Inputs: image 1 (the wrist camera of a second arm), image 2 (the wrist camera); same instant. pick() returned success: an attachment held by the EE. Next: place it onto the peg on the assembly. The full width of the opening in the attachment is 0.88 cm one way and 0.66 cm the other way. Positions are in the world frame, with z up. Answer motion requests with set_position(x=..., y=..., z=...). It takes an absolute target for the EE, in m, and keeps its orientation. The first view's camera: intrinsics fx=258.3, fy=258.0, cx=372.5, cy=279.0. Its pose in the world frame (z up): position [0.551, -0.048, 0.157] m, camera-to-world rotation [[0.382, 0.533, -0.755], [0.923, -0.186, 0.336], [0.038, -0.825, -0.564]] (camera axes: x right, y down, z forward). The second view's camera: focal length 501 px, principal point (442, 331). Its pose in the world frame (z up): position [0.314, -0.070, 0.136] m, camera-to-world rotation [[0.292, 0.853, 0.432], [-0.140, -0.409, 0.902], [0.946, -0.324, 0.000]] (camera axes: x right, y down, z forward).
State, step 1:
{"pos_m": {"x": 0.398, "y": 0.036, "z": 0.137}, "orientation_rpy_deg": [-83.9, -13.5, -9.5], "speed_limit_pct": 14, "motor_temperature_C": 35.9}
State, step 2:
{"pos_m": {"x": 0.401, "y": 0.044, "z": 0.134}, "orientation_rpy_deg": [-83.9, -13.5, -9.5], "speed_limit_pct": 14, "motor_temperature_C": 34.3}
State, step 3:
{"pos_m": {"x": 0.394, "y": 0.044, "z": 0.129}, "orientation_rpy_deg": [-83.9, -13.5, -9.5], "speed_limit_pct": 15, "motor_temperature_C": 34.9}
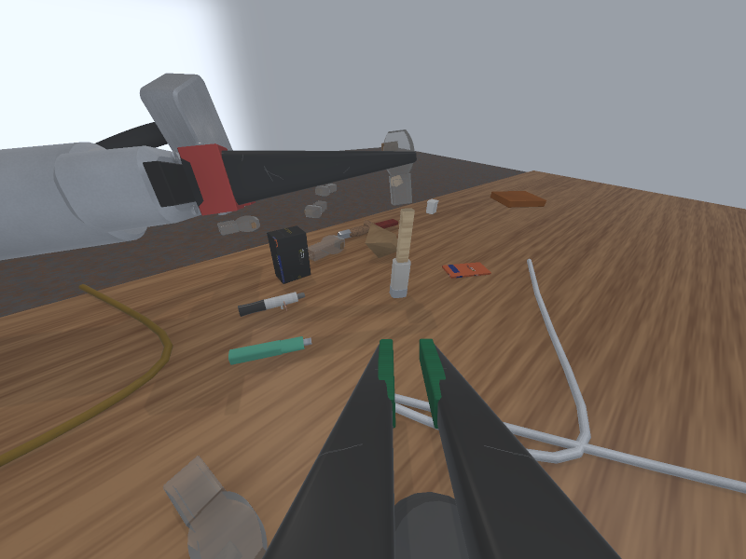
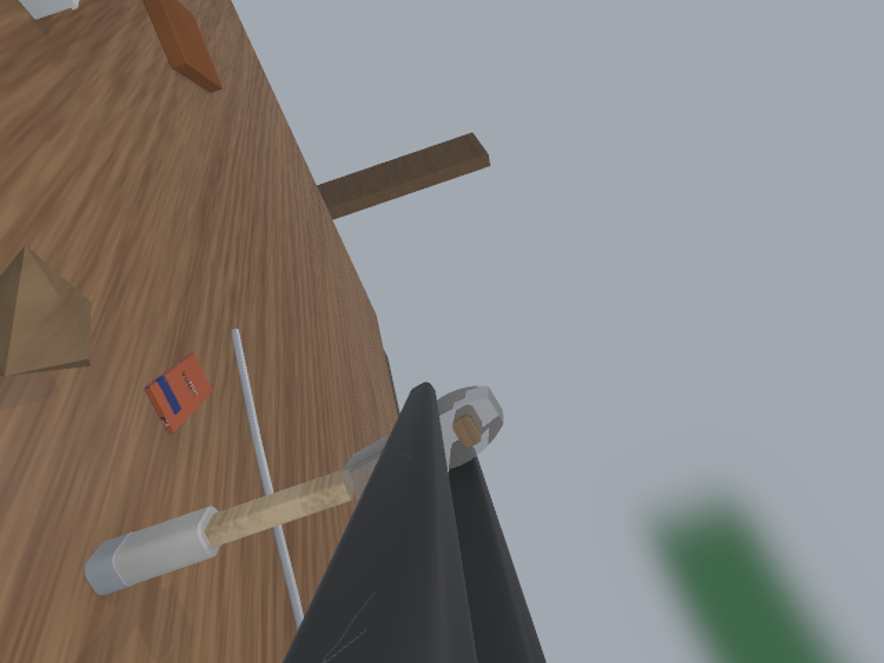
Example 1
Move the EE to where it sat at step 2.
set_position(x=0.401, y=0.044, z=0.134)
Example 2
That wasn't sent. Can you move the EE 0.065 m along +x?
set_position(x=0.459, y=0.044, z=0.129)
